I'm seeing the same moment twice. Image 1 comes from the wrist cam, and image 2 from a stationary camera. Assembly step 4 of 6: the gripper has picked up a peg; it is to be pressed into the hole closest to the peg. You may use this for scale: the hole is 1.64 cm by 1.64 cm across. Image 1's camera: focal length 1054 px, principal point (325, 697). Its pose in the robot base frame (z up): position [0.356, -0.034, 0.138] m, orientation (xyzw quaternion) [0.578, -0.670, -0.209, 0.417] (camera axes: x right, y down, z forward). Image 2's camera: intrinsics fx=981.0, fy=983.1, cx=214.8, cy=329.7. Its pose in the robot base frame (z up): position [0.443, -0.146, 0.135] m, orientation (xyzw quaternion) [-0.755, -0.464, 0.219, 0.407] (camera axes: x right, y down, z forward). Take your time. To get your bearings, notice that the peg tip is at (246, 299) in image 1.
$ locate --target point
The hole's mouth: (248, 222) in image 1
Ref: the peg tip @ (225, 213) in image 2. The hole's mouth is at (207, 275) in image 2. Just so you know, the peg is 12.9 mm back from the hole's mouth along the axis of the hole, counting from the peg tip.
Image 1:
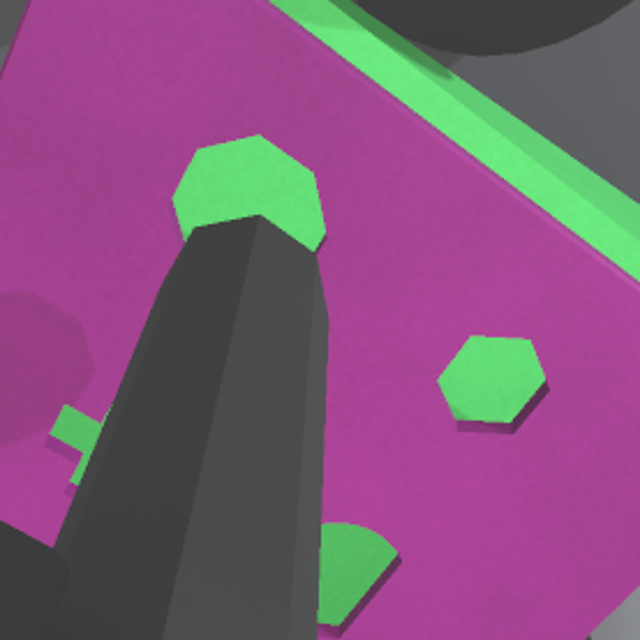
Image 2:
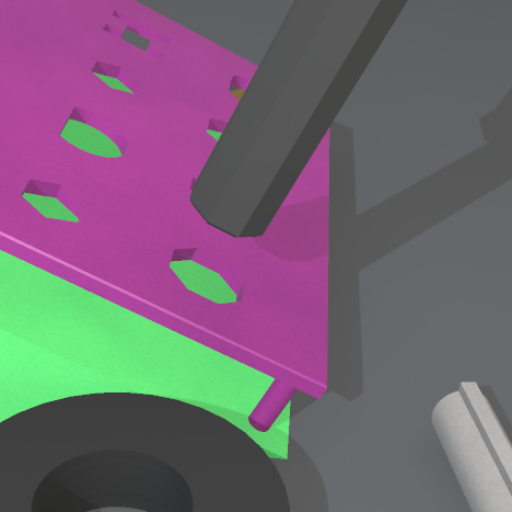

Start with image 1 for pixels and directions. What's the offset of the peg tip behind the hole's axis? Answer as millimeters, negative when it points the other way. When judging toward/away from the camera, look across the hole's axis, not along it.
3.4
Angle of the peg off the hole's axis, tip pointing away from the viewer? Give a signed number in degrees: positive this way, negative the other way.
1
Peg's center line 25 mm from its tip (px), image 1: (224, 399)
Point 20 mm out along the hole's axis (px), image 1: (230, 284)
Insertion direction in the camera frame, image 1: [0.03, -0.64, 0.77]
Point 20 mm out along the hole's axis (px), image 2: (253, 198)
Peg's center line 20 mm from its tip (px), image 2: (273, 131)
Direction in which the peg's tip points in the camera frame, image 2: [-0.44, 0.70, 0.56]
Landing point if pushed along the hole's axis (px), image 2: (197, 262)
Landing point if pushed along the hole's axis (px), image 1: (256, 258)
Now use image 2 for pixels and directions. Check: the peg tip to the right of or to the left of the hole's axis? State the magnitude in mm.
3.2 mm left
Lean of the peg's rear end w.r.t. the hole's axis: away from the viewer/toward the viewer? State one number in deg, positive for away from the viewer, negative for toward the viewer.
-1
